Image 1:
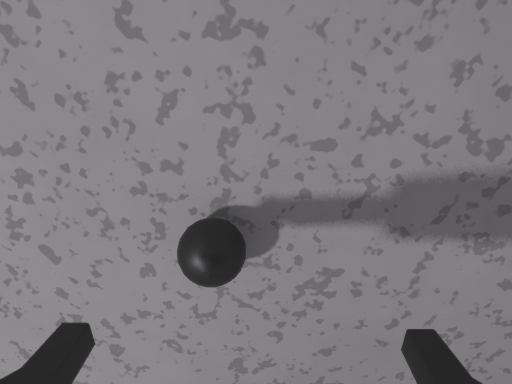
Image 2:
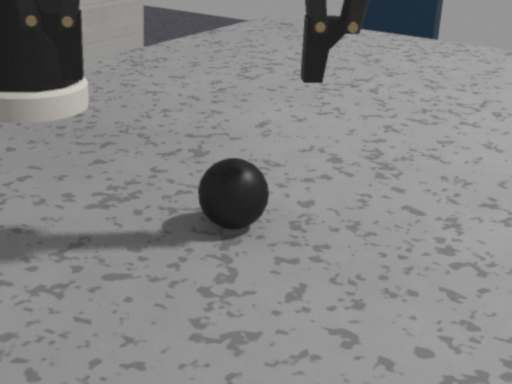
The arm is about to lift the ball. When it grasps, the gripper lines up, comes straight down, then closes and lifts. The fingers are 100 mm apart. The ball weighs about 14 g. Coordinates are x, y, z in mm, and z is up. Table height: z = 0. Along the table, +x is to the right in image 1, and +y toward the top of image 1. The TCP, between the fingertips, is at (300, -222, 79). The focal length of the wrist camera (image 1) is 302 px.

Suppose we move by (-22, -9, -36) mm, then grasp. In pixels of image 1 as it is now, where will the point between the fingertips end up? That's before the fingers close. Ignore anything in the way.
(201, 283)

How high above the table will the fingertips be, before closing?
43 mm

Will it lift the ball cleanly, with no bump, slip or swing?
No.

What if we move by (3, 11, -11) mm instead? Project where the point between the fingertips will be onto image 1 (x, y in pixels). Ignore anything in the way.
(257, 286)

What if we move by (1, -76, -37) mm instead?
(252, 381)

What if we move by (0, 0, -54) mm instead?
(252, 242)

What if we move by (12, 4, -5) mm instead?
(284, 316)

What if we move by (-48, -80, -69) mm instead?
(178, 334)
